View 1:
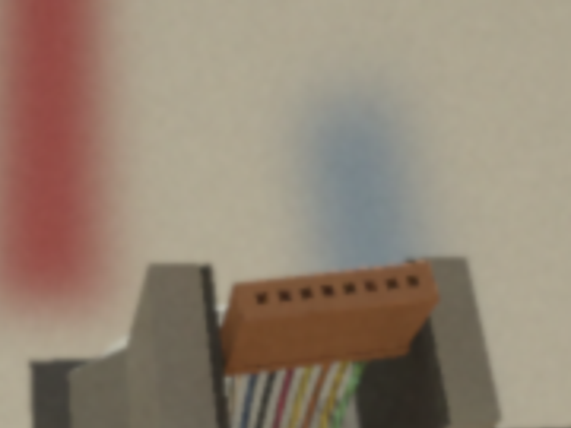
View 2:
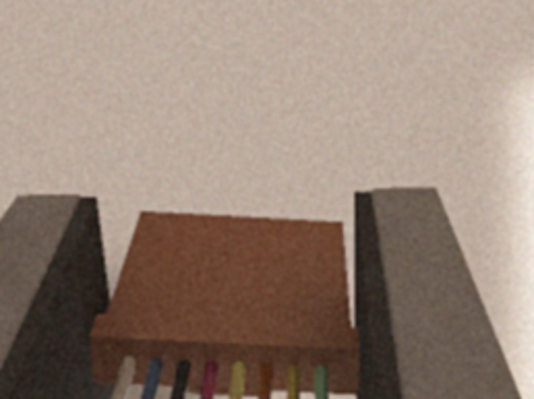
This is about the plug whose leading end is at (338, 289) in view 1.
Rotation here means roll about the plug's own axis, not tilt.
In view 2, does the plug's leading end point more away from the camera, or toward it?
Away

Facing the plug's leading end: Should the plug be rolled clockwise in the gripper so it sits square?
Yes

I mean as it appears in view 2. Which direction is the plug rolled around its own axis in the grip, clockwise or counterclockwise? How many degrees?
5.1° clockwise

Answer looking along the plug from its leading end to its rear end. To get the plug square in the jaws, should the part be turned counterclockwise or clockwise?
Clockwise

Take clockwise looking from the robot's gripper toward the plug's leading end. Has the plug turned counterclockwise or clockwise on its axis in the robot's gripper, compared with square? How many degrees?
5.1° clockwise

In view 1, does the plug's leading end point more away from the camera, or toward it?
Toward
